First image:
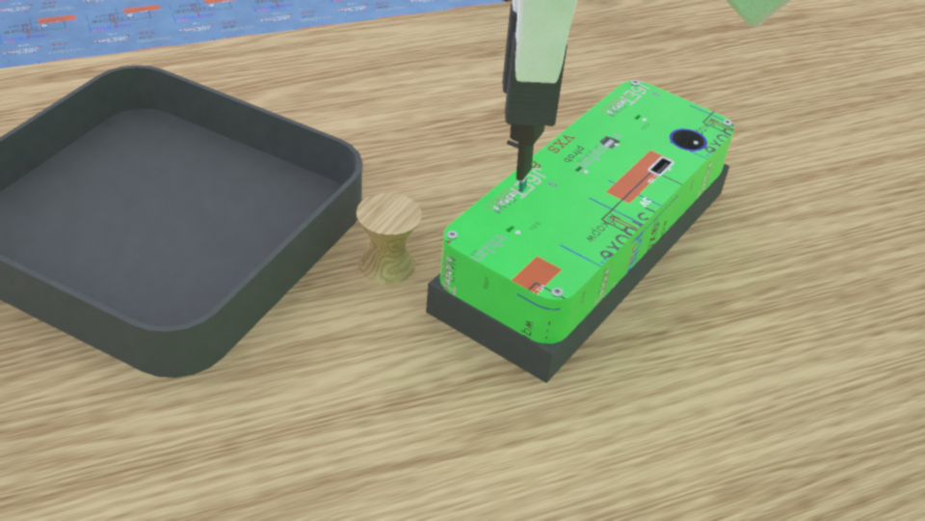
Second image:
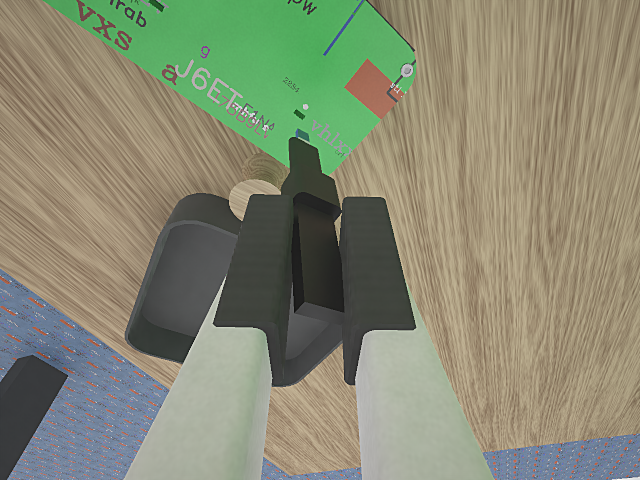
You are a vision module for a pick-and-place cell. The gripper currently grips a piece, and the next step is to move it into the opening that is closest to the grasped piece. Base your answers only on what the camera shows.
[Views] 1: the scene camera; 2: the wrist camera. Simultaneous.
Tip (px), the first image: (522, 189)
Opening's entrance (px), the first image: (510, 228)
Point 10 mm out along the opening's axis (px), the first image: (512, 210)
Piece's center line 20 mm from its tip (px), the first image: (525, 152)
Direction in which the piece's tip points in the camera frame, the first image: [-0.02, 0.67, 0.74]
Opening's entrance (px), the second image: (299, 114)
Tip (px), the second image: (301, 132)
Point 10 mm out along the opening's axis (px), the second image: (298, 125)
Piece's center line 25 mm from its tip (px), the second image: (307, 176)
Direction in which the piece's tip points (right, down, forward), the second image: [-0.10, -0.70, 0.71]
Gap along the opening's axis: 22 mm
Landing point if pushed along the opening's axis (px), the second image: (304, 108)
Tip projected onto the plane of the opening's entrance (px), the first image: (516, 231)

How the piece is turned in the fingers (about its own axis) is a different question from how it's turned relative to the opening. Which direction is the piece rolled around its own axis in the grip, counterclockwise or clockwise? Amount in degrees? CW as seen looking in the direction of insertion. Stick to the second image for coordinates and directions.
30.3° clockwise

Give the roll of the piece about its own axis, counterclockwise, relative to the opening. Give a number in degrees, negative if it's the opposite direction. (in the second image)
+6.9

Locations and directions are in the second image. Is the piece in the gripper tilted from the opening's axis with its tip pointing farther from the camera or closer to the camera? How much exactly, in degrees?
3.0° closer

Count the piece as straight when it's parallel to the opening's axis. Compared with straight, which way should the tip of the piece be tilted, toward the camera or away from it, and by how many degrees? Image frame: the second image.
Away from the camera, 3.0°

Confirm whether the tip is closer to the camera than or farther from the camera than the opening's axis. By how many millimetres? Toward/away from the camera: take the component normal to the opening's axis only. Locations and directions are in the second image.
3 mm closer

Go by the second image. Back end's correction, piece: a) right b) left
b

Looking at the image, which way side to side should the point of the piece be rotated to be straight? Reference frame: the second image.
Right
